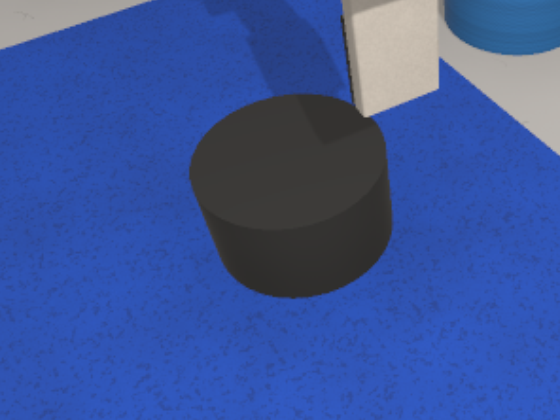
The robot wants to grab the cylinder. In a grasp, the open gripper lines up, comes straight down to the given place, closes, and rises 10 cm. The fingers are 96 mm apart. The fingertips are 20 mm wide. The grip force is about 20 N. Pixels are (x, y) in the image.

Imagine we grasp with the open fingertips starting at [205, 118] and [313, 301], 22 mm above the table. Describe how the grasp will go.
It's held firmly, and lifts cleanly.
